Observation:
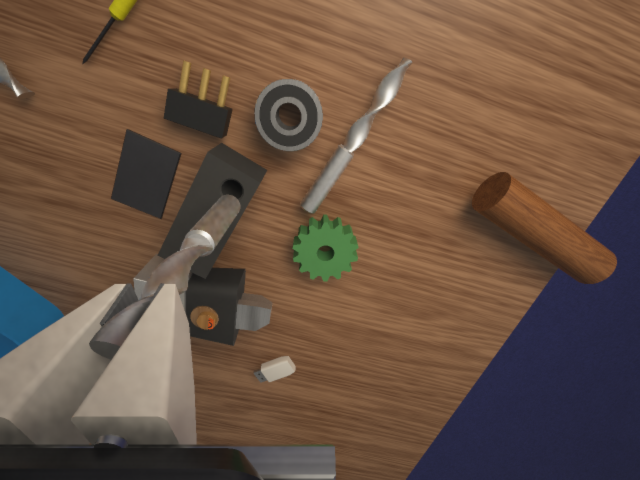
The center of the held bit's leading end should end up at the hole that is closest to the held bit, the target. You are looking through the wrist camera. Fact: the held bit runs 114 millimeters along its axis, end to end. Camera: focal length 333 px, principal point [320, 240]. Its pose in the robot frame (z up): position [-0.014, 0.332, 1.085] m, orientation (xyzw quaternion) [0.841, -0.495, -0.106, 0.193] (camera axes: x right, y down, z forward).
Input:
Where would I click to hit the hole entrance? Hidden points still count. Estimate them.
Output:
[231, 190]

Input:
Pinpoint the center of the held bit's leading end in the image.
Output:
[229, 204]

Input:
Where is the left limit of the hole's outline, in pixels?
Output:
[221, 190]

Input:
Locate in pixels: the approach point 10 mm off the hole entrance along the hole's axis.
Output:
[227, 195]

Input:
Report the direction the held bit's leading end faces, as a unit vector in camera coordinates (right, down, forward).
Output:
[0.01, -0.43, 0.90]

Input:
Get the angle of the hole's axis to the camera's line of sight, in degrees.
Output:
22°

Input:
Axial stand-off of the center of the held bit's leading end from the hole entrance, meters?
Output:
0.022 m

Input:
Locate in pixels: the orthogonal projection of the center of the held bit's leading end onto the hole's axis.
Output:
[222, 202]

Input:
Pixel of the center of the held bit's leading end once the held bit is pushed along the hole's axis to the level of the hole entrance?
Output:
[237, 193]

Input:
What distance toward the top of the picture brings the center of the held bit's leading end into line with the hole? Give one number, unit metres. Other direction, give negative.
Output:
0.002

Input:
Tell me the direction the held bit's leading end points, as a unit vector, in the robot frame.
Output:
[0.01, -0.03, -1.00]

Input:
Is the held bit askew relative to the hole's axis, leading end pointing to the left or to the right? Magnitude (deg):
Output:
right, 2°

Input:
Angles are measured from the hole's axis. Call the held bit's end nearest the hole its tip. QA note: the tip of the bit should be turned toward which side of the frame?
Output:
Left

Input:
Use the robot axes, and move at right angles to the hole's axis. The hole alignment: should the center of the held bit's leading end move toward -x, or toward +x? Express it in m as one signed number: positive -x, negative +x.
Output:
0.000

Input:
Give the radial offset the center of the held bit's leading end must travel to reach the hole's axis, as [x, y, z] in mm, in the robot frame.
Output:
[-0.3, 4.0, 0.0]

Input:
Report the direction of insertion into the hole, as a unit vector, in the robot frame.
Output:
[0.00, 0.00, -1.00]
